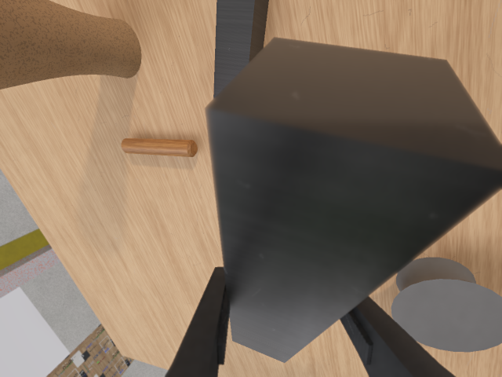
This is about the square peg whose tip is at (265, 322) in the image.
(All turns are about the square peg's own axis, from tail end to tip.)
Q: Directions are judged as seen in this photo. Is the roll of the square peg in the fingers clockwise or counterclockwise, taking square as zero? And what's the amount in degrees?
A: Clockwise, 19°
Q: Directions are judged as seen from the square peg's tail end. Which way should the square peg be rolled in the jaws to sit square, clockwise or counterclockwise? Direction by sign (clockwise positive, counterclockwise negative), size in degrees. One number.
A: -19
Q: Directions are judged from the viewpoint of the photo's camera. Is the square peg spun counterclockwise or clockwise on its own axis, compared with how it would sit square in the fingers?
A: Clockwise
